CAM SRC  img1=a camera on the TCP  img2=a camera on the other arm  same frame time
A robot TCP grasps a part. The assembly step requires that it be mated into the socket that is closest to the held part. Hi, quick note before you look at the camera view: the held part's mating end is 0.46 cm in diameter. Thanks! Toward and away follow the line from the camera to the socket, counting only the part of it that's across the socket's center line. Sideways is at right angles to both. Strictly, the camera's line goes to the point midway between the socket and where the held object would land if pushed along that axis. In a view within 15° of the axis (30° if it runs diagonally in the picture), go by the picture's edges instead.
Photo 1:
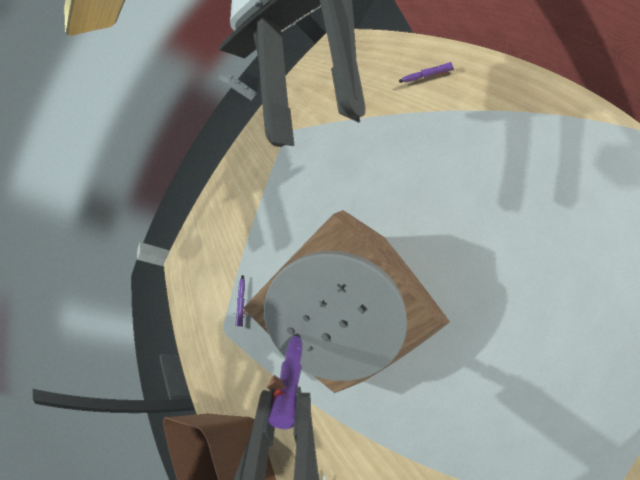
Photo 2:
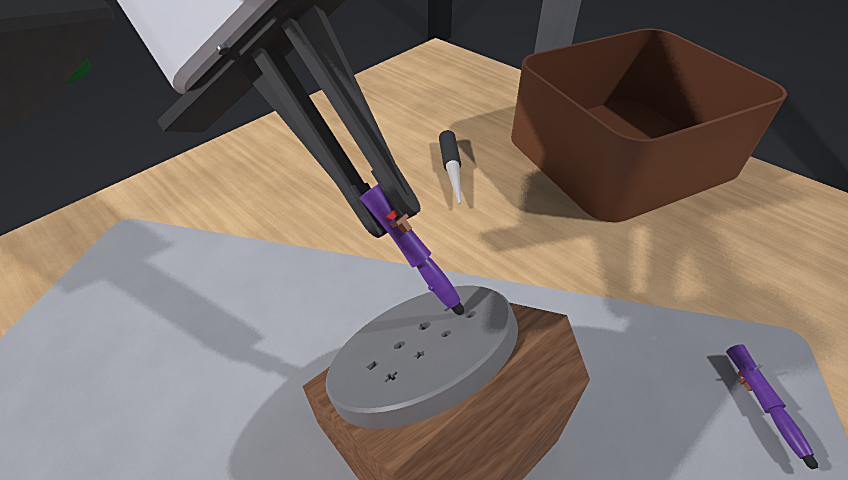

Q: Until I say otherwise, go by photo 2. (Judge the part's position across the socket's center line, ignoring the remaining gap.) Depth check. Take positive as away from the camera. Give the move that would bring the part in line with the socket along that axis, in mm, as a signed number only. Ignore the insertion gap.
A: -3.2
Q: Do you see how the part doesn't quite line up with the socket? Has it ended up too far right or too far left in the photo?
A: It's ended up too far left.
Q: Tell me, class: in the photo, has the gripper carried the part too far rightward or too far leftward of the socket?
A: It has carried it too far leftward.
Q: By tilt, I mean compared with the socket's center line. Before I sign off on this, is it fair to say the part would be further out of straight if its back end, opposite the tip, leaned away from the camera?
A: Yes
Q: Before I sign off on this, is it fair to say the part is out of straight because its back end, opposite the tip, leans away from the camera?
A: Yes
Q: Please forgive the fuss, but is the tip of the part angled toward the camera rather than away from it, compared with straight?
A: Yes
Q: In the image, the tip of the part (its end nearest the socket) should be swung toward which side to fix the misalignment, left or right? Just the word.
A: left
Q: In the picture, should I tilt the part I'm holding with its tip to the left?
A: Yes
